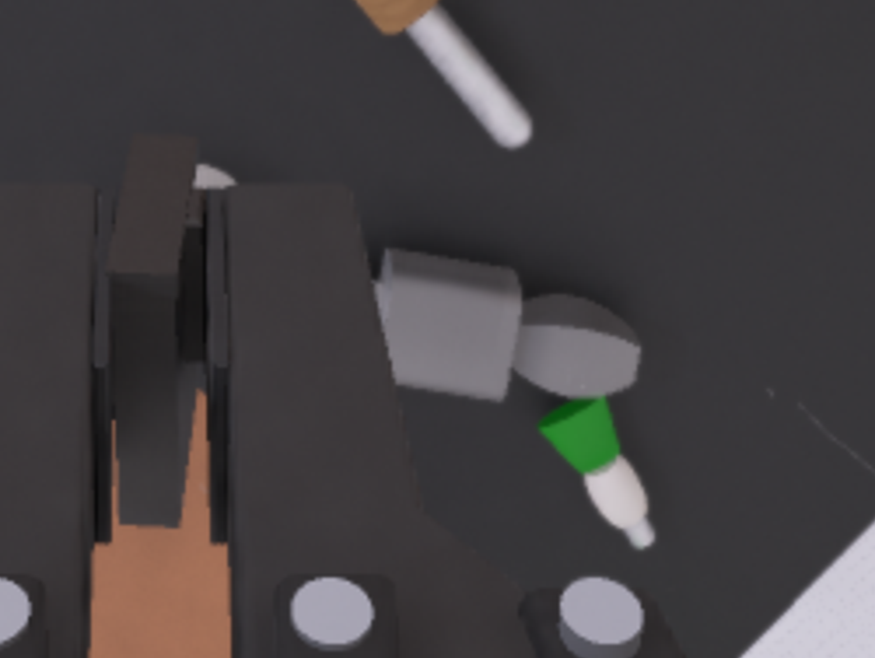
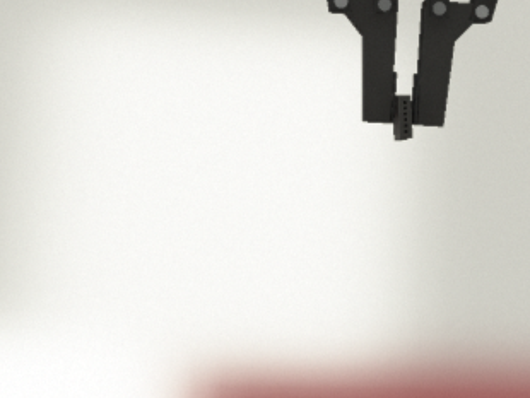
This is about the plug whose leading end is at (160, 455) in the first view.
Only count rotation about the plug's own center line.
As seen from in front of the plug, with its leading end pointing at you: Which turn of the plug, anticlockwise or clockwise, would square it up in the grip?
Clockwise

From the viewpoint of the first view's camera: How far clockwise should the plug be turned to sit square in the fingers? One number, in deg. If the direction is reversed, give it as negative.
-6

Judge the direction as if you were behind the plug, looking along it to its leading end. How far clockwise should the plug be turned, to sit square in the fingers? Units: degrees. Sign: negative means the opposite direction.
-6

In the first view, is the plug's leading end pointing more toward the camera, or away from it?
Away
